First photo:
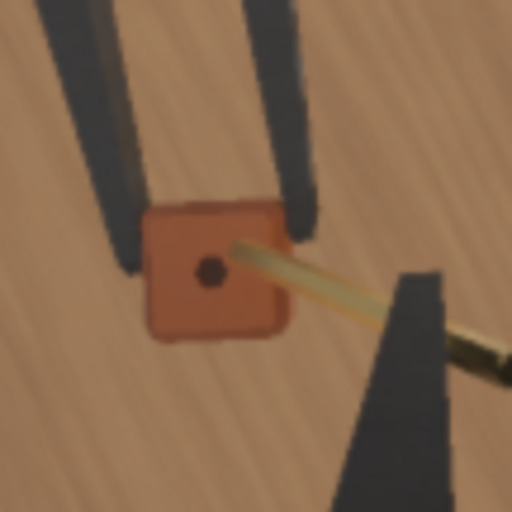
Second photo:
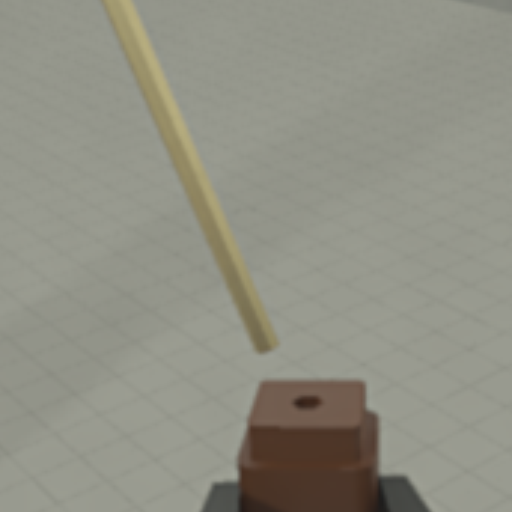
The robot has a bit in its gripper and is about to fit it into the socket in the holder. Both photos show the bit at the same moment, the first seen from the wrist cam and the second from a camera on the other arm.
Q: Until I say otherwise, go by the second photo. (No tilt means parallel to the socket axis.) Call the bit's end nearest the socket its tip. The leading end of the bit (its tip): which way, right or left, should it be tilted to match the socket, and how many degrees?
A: Left, 19.6°

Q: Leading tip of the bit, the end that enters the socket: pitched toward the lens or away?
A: Toward the lens

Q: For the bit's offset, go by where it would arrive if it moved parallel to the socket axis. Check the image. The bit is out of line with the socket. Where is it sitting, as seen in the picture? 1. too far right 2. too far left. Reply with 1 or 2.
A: 2

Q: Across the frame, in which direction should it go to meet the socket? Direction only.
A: right

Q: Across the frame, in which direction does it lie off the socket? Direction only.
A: left

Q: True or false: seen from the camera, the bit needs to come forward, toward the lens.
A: False
